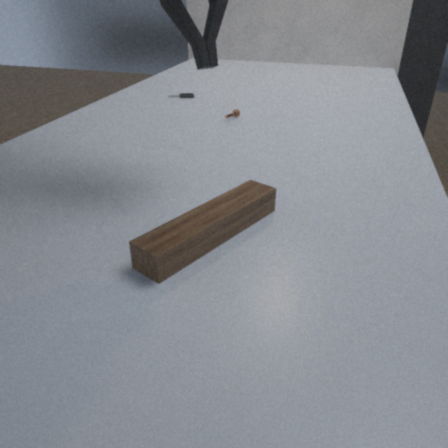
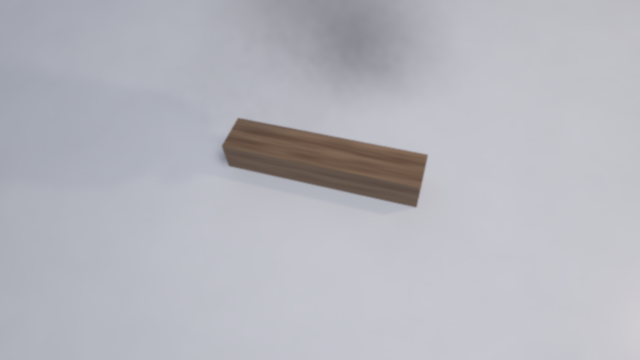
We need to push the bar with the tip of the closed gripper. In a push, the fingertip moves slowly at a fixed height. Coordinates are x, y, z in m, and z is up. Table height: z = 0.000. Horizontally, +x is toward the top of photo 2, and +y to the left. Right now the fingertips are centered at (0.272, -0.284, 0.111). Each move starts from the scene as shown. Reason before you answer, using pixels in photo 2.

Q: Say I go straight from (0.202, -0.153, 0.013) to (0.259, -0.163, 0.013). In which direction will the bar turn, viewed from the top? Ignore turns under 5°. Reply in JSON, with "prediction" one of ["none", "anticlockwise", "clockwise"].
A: Center of mass: (323, 160)
Path: (232, 204) to (256, 137)
Looking along the push, its line passes 0.051 m left of the center of mass.
Pushing on the left turns it clockwise.
Answer: {"prediction": "clockwise"}

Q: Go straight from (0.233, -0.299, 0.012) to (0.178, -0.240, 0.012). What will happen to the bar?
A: Center of mass: (323, 160)
Path: (456, 159) to (373, 234)
Looking along the push, its line passes 0.063 m left of the center of mass.
Pushing on the left turns it clockwise.
Answer: It slides, and turns clockwise by about 35° (seen from above).

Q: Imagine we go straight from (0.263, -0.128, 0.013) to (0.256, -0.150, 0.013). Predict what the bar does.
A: Center of mass: (323, 160)
Path: (208, 135) to (237, 140)
The line of the push goes through the center of mass.
That leaves almost no lever to turn it.
Answer: It slides along with almost no turn.

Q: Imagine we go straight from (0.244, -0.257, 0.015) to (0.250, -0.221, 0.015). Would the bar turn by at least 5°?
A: Center of mass: (323, 160)
Path: (391, 146) to (337, 141)
Looking along the push, its line passes 0.015 m right of the center of mass.
The fingertip meets that side 83° from head-on, so it slides along it, and the force ends up near the center of mass.
Answer: No
